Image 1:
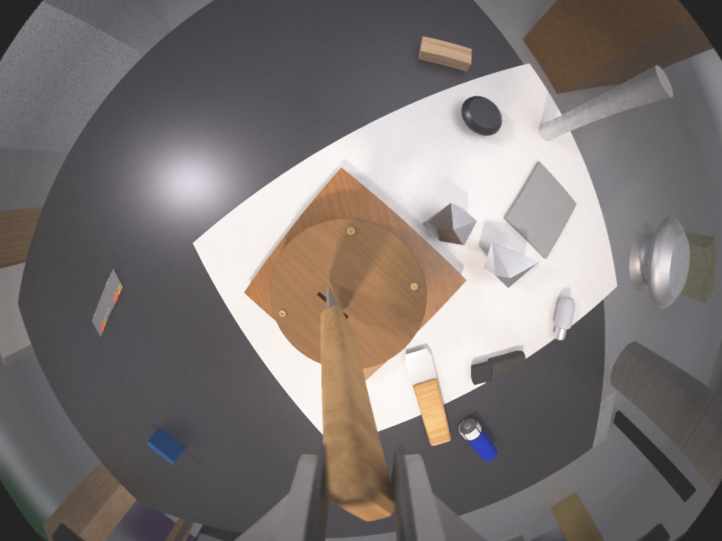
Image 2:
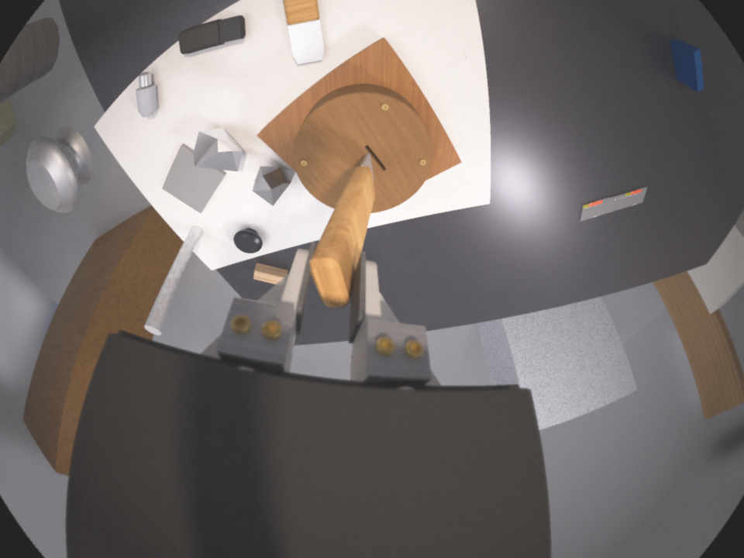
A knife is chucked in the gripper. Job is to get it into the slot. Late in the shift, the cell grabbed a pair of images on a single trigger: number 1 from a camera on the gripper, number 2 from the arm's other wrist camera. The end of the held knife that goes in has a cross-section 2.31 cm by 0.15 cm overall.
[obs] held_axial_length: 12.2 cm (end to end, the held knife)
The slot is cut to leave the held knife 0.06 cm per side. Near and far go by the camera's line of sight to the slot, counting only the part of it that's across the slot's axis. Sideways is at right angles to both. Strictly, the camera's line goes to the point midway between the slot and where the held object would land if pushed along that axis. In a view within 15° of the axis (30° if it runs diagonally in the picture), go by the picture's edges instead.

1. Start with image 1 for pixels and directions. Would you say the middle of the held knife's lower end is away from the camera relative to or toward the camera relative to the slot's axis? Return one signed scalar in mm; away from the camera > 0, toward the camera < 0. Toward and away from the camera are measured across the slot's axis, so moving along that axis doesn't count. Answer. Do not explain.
-5.5

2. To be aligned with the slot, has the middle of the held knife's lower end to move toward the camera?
No

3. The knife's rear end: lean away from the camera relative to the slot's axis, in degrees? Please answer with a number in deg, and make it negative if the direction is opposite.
1

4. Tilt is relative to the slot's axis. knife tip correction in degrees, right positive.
13

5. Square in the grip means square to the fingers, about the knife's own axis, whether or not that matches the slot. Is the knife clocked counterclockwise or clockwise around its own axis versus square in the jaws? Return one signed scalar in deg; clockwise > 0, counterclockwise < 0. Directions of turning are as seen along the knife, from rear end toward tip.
-23

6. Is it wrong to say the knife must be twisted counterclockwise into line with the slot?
No
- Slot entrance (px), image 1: x=332, y=305
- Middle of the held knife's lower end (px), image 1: x=335, y=299
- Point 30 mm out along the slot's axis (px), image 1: x=323, y=324
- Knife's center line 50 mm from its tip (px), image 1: x=340, y=344
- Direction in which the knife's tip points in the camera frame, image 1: [-0.14, -0.29, 0.95]
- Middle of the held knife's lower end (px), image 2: x=371, y=165
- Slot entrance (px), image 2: x=375, y=158
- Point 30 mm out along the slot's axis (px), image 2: x=378, y=179
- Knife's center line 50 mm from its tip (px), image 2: x=360, y=194
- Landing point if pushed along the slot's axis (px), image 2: x=371, y=163
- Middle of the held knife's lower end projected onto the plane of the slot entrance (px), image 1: x=335, y=297

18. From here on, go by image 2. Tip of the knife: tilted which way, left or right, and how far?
8° to the right

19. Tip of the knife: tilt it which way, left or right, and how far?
8° to the left

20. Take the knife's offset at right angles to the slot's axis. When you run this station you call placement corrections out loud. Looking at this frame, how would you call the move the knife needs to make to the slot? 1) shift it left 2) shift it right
2

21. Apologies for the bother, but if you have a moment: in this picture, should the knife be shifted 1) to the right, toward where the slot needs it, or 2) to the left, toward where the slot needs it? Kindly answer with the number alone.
1

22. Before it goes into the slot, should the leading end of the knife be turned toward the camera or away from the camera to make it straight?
toward

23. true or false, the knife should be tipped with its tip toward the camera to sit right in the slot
true
